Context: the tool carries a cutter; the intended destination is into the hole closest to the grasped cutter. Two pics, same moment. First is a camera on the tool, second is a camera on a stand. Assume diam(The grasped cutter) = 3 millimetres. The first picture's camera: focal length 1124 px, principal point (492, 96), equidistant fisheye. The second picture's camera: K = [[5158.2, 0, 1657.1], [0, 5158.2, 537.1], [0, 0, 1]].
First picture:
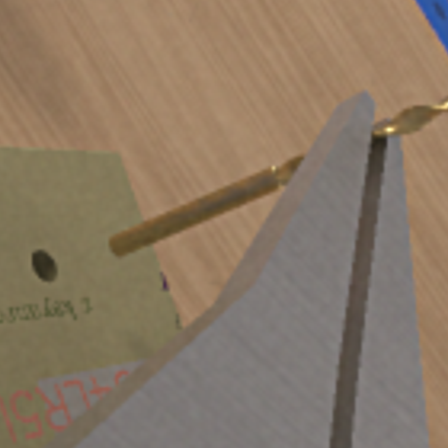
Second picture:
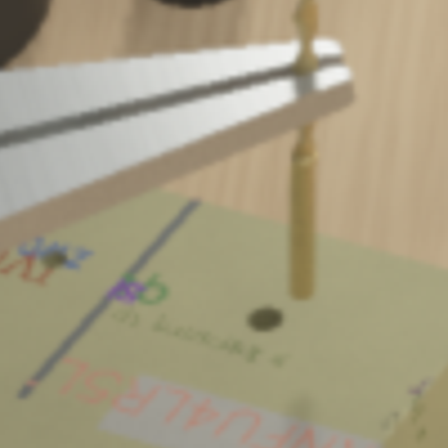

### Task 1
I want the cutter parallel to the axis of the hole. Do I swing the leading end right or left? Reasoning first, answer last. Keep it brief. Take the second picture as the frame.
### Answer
Leading end at (301, 293)
30 mm back along its center line: (304, 118)
If it were straight, that would be at (266, 95)
The difference has a component of 33.0 px right
At about 8.98 px/mm, that's 33.0 / 8.98 = 3.7 mm
Its tail end leans asin(3.7 / 30) = 7° that way, so its leading end points left
So: Right

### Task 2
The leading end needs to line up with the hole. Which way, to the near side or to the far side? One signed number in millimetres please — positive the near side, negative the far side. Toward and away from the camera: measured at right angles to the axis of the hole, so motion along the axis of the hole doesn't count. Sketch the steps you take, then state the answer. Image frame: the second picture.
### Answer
The second picture: leading end at (301, 293), hole at (264, 319)
The first picture: leading end at (114, 247), hole at (44, 266)
Let g be the gap along the axis, d the offset away from the second picture's camera, and s the offset to the right in the second picture
s ≈ 4.8 mm
In the second picture it looks 2.4 mm out along the axis: 0.77 g + 0.64 d = 2.4
In the first picture it looks 2.5 mm across the axis (down is positive): -0.94 d - 0.33 s = 2.5
Solving: g = 6.7 mm, d = -4.3 mm
So: -4.3

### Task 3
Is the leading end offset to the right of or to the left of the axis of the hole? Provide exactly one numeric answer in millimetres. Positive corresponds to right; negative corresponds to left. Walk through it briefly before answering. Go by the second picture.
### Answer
Leading end at (301, 293), hole at (264, 319)
Gap along the axis ≈ 6.7 mm
Pushed straight in, it lands at (309, 335)
Its miss has a component of 41.1 px right
Scale that way ≈ 8.6 px/mm
Offset = 41.1 / 8.6 = 4.8 mm
So: 4.8

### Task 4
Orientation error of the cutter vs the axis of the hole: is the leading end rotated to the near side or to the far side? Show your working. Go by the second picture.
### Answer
Leading end at (301, 293)
30 mm back along its center line: (304, 118)
If it were straight, that would be at (266, 95)
The difference has a component of 25.0 px to the near side
At about 5.4 px/mm, that's 25.0 / 5.4 = 4.6 mm
Its tail end leans asin(4.6 / 30) = 9° that way, so its leading end points to the far side
So: Far side
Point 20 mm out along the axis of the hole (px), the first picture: (155, 200)
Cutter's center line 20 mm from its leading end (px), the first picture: (248, 189)
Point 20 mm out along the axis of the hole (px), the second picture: (240, 190)
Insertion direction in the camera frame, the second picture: [-0.04, 0.73, 0.69]
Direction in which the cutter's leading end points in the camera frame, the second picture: [-0.21, 0.63, 0.75]
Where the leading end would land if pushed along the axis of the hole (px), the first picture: (79, 267)

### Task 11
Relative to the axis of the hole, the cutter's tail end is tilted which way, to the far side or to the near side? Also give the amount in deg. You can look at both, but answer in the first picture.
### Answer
Far side, 10 degrees

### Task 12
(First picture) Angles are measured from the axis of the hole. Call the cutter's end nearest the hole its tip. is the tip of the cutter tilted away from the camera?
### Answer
no

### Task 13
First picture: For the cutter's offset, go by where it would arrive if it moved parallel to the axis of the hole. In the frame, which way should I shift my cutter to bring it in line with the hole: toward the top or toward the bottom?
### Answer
top
